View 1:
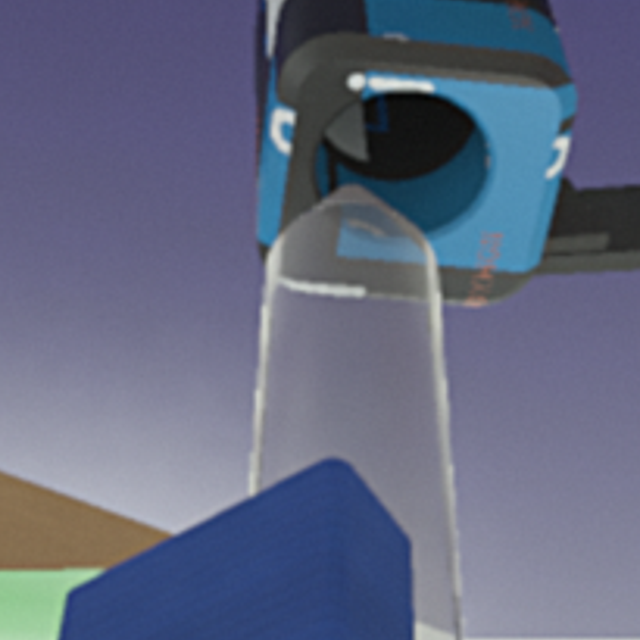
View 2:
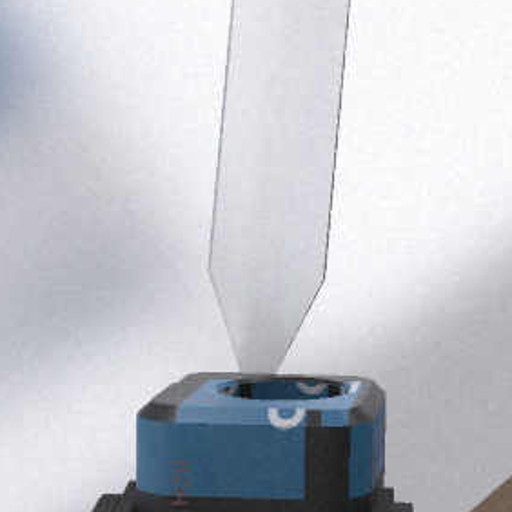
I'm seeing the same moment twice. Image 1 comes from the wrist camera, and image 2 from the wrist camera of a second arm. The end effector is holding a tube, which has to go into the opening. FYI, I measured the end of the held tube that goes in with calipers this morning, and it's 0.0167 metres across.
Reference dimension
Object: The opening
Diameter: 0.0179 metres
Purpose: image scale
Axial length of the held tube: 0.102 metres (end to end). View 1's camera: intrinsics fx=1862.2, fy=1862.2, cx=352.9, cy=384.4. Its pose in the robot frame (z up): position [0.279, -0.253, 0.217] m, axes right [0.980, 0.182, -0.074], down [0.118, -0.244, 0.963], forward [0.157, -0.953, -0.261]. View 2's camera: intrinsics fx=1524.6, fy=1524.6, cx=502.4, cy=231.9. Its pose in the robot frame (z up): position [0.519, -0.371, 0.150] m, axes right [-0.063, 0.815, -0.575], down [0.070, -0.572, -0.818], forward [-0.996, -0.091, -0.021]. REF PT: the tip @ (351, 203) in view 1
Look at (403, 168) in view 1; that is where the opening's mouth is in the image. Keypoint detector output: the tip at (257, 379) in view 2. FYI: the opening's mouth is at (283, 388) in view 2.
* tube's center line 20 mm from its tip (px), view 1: (351, 306)
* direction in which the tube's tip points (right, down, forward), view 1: [0.00, -0.57, 0.82]
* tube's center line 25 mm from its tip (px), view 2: (273, 204)
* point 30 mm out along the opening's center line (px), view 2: (287, 172)
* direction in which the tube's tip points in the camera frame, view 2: [-0.09, 1.00, 0.01]
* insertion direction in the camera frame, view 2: [-0.03, 1.00, 0.07]
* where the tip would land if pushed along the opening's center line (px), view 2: (257, 381)
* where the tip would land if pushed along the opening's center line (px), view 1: (351, 201)
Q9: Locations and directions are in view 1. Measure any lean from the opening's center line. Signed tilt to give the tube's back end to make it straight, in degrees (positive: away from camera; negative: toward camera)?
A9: +4°
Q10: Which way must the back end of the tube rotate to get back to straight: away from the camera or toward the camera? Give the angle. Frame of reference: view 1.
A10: Away from the camera, 4°
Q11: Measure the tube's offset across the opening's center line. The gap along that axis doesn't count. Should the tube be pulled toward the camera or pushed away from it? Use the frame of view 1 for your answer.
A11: pulled
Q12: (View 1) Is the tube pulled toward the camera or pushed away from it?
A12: pushed
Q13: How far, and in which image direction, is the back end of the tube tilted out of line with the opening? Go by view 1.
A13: 2° to the left
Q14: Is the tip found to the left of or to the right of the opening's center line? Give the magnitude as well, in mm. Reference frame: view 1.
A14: 5.6 mm left
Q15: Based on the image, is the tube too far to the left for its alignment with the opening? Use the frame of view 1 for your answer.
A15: Yes
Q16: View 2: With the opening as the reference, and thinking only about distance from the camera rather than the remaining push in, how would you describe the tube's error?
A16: Further from the camera than the target
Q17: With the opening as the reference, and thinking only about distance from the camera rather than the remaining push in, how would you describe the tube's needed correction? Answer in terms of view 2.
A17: Closer to the camera
